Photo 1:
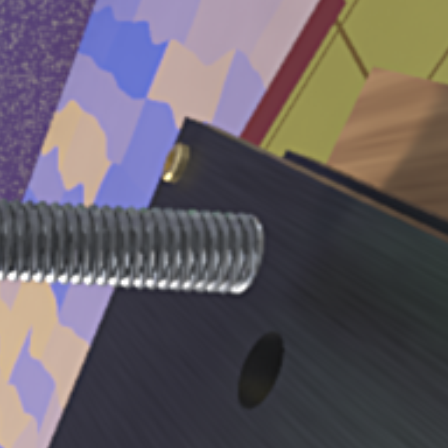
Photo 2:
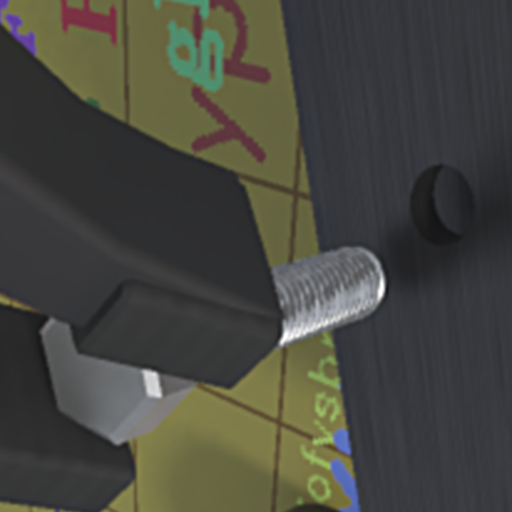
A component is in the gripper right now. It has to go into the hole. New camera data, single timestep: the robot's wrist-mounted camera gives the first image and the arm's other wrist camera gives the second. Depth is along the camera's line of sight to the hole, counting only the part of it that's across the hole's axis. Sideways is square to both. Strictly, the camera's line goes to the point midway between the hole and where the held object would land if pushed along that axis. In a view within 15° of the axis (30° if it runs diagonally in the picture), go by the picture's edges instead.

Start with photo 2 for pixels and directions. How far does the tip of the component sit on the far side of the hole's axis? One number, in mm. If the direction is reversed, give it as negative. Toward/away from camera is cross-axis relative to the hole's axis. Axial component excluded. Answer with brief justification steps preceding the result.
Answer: Photo 2: tip at (354, 282), hole at (441, 206)
Photo 1: tip at (244, 254), hole at (260, 370)
Let g be the gap along the axis, d the offset away from photo 2's camera, and s the offset downward in photo 2
s ≈ 3.8 mm
In photo 2 it looks 11.1 mm out along the axis: 0.61 g + 0.79 d - 0.02 s = 11.1
In photo 1 it looks 5.6 mm out along the axis: 0.89 g + 0.45 s = 5.6
Solving: g = 4.4 mm, d = 10.8 mm
Answer: 10.8

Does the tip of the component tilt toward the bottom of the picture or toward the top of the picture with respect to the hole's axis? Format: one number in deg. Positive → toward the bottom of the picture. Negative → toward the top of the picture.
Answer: 4

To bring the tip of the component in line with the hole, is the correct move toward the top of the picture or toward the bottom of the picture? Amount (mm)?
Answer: up, 3.8 mm

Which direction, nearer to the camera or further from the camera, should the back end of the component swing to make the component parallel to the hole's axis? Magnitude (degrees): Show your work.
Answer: Tip at (354, 282)
30 mm back along its center line: (202, 331)
If it were straight, that would be at (165, 367)
The difference has a component of 41.5 px nearer to the camera
At about 6.47 px/mm, that's 41.5 / 6.47 = 6.4 mm
Its back end leans asin(6.4 / 30) = 12° that way, so its tip points further from the camera
Answer: further, 12°
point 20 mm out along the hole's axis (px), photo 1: (83, 319)
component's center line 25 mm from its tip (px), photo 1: (14, 240)
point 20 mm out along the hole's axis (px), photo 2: (318, 258)
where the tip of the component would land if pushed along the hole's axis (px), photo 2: (378, 271)
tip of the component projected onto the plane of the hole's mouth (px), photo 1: (281, 265)
